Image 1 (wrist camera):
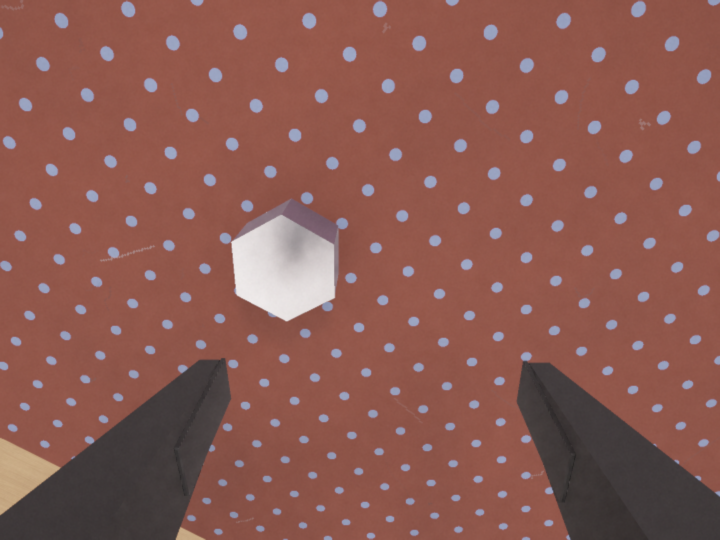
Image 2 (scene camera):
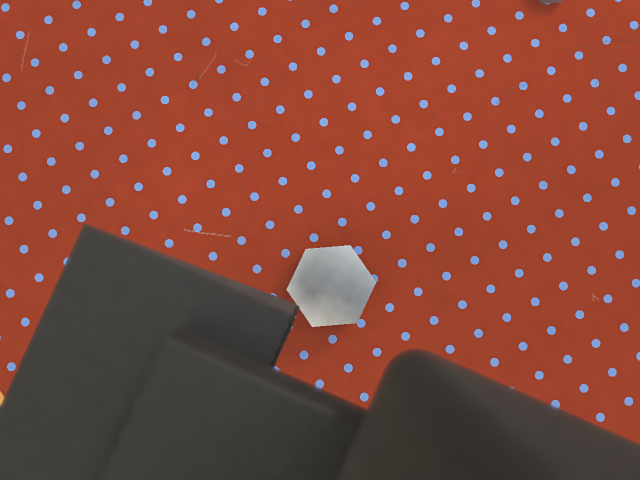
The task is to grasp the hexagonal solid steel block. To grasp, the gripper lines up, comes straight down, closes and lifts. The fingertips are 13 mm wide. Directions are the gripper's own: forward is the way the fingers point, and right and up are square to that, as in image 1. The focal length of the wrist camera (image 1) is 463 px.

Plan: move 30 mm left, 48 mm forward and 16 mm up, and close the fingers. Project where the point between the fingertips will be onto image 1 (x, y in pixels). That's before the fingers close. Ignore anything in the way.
(288, 256)

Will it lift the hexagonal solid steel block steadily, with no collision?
Yes
